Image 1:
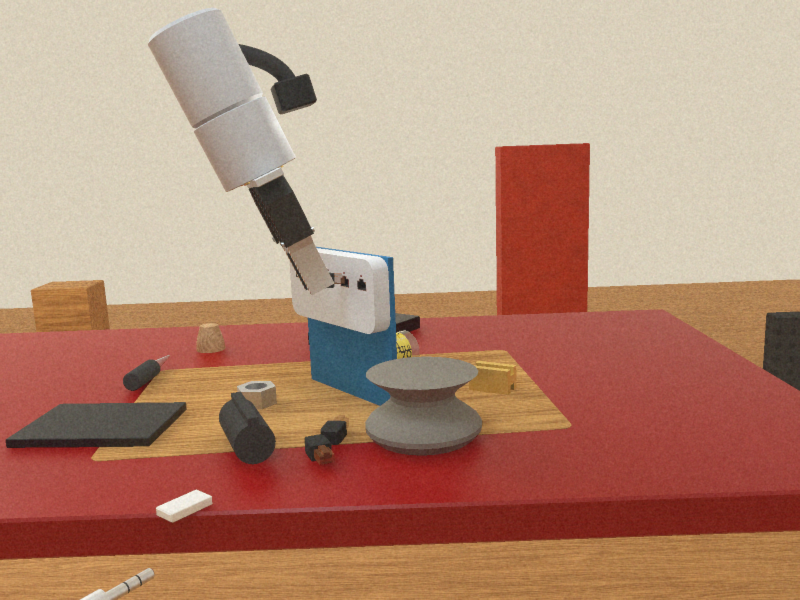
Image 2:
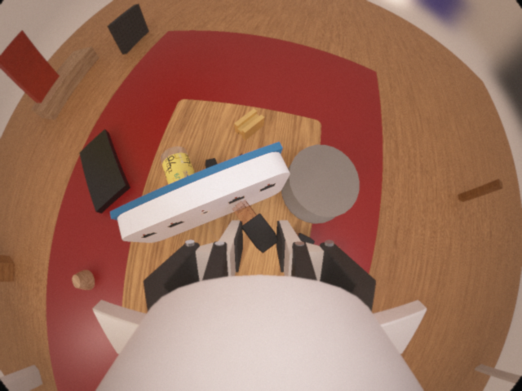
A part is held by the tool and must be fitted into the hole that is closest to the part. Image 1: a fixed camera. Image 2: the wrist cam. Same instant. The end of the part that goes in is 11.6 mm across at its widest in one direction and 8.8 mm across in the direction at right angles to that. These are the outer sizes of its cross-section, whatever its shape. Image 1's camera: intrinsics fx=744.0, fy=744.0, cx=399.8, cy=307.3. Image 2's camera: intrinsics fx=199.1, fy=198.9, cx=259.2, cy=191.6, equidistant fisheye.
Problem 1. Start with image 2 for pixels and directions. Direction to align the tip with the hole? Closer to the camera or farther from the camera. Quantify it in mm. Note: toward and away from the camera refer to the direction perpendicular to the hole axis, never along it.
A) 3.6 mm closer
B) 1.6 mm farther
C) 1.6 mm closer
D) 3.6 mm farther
D
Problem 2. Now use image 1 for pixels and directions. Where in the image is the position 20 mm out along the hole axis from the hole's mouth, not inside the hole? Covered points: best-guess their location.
(325, 285)
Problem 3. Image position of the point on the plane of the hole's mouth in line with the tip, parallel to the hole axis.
(344, 278)
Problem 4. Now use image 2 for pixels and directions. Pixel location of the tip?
(239, 205)
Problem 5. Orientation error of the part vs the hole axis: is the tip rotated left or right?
Left
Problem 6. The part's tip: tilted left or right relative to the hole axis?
Left
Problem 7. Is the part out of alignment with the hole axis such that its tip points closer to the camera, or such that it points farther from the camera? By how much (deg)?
Farther, 7.2°
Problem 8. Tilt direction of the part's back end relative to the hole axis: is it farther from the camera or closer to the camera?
Closer
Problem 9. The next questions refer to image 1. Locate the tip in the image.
(339, 279)
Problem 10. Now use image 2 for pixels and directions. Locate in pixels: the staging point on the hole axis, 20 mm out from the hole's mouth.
(246, 224)
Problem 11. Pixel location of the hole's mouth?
(236, 199)
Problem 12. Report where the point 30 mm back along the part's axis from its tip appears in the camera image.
(263, 238)
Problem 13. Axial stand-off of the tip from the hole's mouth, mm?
5.2 mm
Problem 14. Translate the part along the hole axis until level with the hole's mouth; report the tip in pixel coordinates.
(236, 198)
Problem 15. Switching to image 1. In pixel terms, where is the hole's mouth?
(344, 282)
